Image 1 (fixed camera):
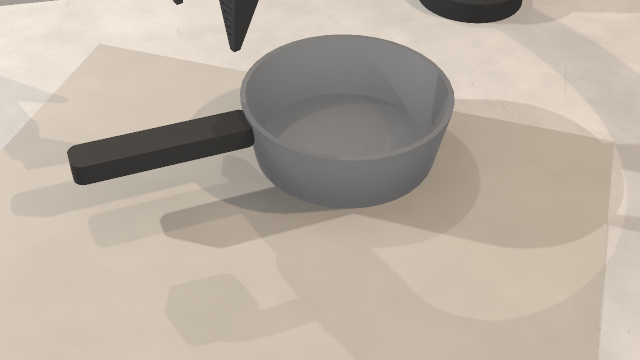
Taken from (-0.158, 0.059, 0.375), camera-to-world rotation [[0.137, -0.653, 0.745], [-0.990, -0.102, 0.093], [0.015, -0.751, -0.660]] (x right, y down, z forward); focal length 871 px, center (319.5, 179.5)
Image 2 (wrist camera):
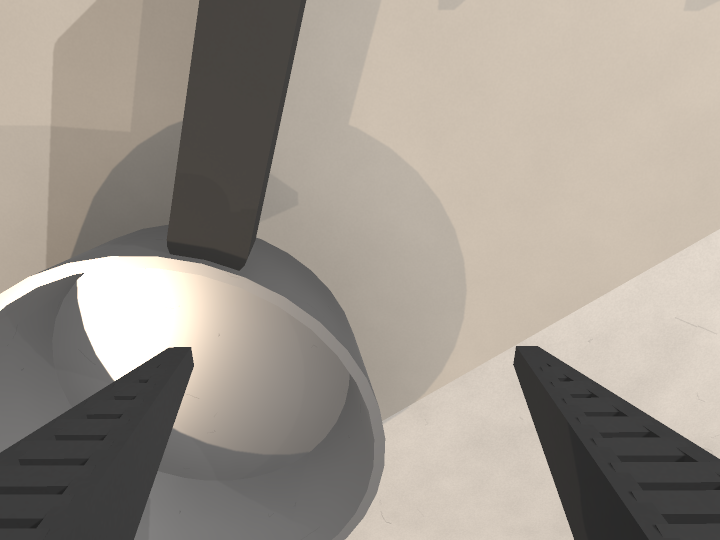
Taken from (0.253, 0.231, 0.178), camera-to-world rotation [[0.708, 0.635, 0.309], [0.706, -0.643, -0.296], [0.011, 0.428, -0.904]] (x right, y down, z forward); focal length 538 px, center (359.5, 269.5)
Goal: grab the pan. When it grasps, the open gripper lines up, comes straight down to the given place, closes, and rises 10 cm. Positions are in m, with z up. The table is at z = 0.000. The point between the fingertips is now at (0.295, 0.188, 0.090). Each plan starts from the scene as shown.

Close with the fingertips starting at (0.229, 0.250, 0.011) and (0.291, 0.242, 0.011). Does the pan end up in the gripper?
No.

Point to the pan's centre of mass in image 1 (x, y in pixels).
(334, 130)

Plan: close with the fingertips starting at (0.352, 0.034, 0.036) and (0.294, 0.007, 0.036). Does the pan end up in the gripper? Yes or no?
No

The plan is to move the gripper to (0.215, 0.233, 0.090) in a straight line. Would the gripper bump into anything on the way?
No.

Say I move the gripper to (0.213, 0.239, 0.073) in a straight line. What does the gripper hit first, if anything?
Nothing
